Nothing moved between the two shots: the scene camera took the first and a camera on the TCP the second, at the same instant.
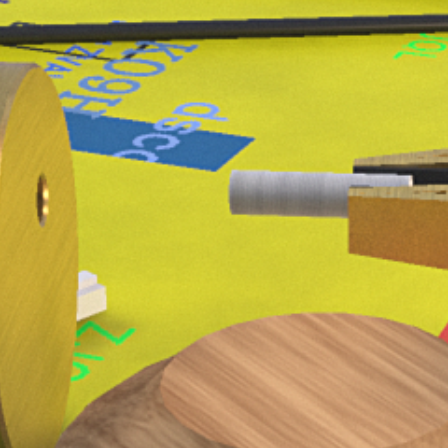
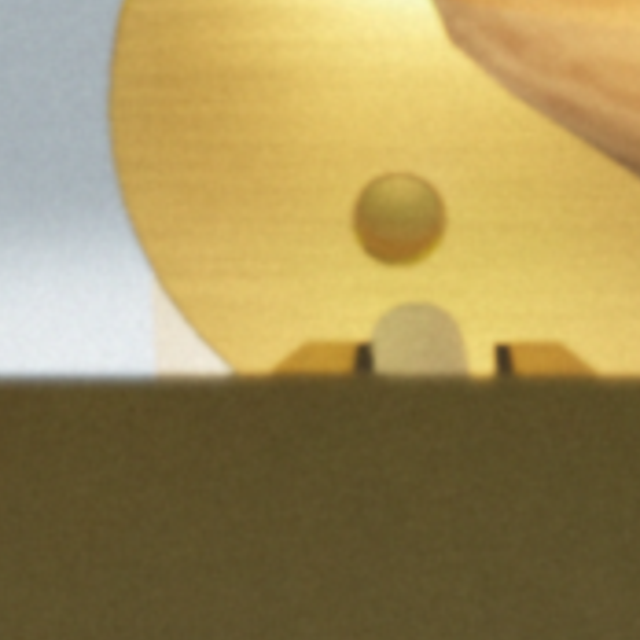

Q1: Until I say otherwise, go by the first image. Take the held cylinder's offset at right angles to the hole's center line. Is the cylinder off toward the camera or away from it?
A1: toward
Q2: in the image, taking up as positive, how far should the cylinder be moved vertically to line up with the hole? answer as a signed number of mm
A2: -2.6 mm
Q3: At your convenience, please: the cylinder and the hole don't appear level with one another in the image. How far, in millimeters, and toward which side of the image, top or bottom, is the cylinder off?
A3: Toward the top, 2.6 mm
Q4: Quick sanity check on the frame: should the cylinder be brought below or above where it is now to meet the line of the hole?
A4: Below
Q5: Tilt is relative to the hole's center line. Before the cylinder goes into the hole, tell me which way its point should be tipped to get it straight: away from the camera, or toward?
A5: Toward
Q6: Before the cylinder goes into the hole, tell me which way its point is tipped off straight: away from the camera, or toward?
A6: Away
